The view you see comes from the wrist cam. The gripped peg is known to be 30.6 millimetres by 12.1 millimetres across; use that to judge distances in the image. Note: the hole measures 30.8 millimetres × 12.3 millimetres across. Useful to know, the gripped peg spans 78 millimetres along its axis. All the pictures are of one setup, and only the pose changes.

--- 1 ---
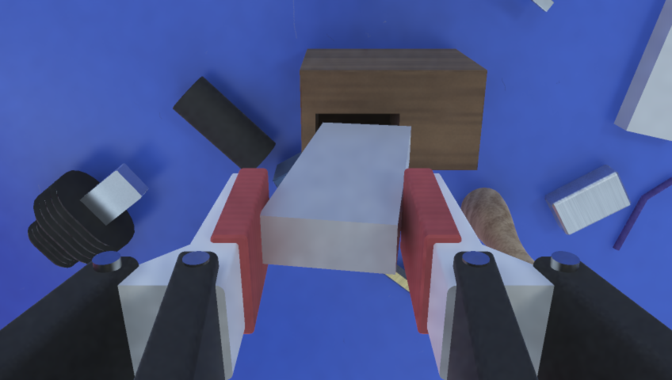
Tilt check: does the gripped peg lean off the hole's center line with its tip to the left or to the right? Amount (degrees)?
9° right
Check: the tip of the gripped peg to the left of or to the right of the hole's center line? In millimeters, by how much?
2.6 mm right
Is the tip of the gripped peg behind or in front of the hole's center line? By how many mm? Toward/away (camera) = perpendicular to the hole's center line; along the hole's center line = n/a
1.3 mm behind
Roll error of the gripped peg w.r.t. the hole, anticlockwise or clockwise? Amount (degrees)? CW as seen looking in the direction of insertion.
0°
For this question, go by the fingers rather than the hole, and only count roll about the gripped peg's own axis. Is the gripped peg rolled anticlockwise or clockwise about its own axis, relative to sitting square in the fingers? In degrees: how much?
0°
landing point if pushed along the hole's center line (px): [364, 132]
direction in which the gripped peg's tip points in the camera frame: [0.16, -0.37, 0.91]
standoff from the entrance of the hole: 11.3 mm

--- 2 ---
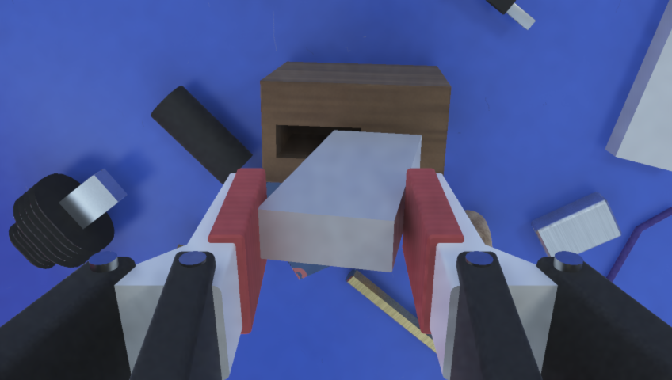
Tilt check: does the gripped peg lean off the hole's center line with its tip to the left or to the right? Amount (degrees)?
8° right
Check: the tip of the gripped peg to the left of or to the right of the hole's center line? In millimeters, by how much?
20.8 mm right
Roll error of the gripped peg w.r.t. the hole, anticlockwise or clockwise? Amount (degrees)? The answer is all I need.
1° anticlockwise
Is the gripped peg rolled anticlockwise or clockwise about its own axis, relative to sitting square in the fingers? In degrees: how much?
0°
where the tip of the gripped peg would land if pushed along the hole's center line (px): [376, 145]
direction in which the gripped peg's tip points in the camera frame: [0.22, -0.32, 0.92]
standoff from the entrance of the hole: 4.8 mm

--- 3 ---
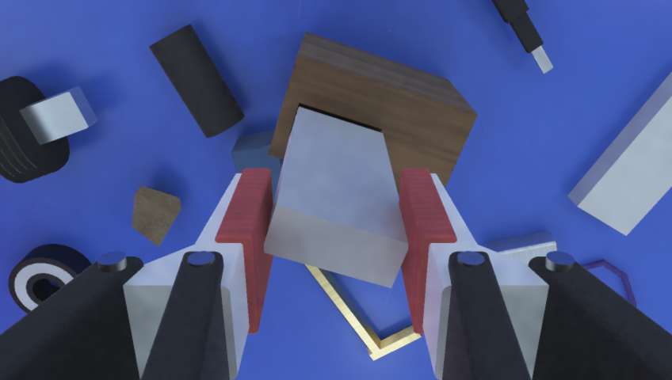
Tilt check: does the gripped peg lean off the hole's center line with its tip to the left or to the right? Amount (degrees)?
0°
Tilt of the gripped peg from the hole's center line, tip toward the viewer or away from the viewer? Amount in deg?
0°
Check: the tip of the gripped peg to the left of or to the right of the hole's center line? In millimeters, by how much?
0.1 mm right
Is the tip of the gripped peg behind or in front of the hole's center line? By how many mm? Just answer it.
0.0 mm
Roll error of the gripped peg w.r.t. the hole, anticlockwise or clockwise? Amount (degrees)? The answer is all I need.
0°
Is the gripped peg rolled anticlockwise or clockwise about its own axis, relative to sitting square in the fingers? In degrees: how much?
18° clockwise
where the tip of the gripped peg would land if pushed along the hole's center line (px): [335, 132]
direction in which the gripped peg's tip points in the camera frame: [0.00, -0.41, 0.91]
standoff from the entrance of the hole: 4.2 mm

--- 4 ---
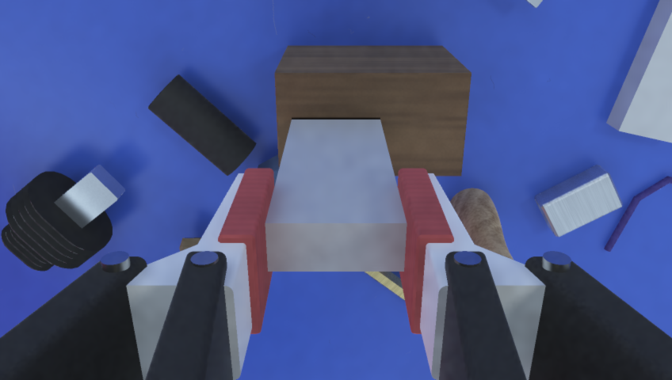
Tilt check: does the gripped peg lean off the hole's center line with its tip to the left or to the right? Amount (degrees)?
0°
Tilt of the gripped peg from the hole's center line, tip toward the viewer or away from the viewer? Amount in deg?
0°
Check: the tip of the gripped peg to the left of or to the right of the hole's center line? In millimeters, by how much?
0.0 mm
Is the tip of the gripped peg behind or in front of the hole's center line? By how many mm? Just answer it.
0.0 mm
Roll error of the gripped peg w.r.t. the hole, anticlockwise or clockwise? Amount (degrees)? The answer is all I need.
0°
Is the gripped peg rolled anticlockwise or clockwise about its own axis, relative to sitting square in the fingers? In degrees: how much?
0°
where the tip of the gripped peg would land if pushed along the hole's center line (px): [336, 134]
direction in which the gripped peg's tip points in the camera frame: [0.00, -0.40, 0.91]
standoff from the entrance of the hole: 1.7 mm

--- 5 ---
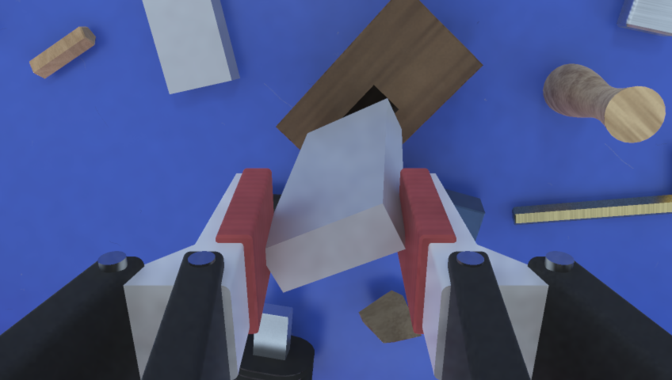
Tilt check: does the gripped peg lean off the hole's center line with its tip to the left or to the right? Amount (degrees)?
3° left
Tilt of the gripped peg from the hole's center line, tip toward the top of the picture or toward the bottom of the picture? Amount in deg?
10° up
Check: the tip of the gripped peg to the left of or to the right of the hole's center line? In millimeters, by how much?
0.0 mm
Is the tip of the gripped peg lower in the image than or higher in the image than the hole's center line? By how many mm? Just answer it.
0.0 mm
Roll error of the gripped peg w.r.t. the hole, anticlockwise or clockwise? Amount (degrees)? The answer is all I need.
22° clockwise
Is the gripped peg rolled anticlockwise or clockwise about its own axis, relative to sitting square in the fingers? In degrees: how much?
26° anticlockwise
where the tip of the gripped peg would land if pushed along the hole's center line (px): [356, 128]
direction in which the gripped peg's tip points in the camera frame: [0.10, -0.43, 0.90]
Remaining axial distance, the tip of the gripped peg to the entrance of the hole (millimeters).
Can't tell exactly when looking along the axis: roughly 0 to 20 mm. A side view would help.

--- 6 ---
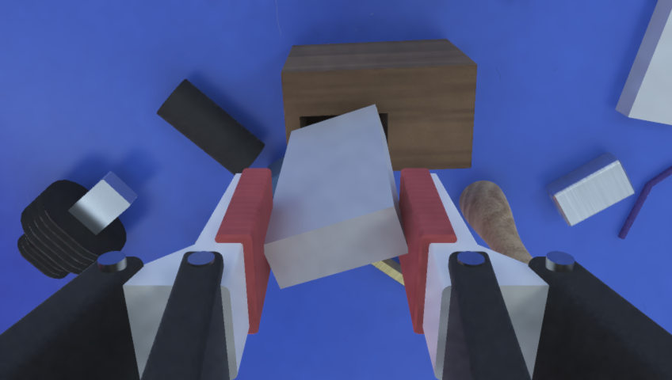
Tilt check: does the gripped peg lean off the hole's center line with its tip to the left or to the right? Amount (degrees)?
1° right
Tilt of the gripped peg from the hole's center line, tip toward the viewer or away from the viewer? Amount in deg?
1° toward
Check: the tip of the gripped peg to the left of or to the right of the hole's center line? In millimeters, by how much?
2.0 mm left
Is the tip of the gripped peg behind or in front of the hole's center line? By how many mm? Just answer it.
0.2 mm in front
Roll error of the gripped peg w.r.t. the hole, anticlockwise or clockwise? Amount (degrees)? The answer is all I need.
16° anticlockwise
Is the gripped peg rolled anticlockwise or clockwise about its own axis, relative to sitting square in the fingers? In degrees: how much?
19° anticlockwise
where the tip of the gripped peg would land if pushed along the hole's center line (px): [338, 131]
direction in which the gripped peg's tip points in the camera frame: [0.01, -0.42, 0.91]
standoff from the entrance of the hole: 2.7 mm

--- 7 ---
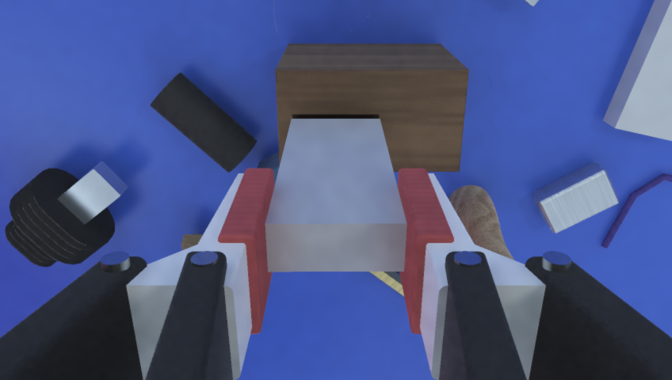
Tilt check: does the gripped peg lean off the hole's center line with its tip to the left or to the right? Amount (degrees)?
0°
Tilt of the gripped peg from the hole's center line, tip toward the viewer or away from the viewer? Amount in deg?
0°
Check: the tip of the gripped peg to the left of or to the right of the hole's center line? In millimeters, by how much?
0.0 mm
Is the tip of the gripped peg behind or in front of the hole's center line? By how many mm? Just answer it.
0.0 mm
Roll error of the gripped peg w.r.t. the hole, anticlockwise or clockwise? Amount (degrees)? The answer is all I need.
0°
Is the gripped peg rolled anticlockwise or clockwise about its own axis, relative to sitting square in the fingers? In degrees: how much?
0°
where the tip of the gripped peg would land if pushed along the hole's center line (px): [335, 130]
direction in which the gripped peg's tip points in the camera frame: [0.00, -0.41, 0.91]
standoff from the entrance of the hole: 5.2 mm

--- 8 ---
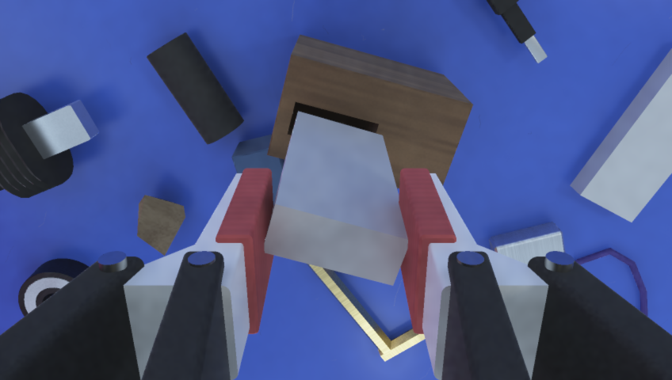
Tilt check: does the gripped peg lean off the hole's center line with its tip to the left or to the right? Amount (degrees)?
0°
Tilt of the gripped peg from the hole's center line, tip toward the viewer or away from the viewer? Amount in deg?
0°
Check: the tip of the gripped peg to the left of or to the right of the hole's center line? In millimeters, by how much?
1.0 mm right
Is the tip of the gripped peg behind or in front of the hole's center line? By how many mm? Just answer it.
1.9 mm behind
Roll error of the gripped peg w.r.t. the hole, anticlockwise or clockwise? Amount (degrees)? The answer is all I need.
1° clockwise
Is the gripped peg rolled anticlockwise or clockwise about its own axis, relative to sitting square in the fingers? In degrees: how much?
17° clockwise
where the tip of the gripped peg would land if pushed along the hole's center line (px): [335, 134]
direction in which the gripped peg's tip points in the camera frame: [0.00, -0.38, 0.92]
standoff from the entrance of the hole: 6.3 mm
